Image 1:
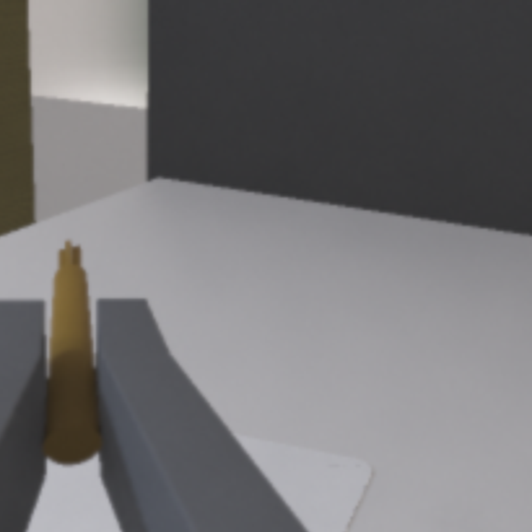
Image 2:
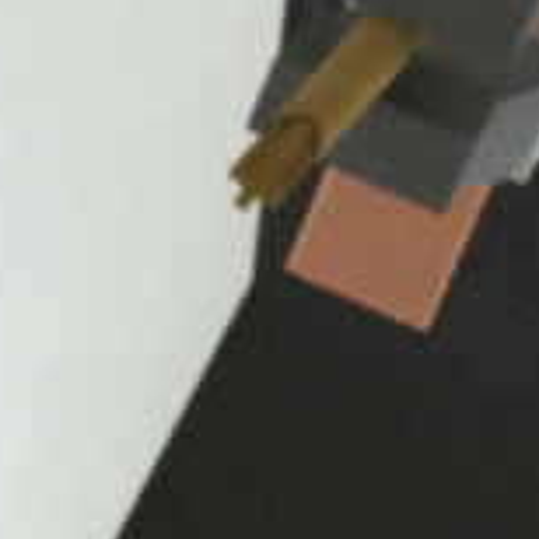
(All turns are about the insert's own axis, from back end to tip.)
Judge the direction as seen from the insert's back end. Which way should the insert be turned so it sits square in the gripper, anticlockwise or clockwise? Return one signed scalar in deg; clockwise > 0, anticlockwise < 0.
13

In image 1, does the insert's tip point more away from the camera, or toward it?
away

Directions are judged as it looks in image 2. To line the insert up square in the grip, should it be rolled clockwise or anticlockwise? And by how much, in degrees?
anticlockwise, 13°

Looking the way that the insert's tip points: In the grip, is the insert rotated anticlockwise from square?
yes
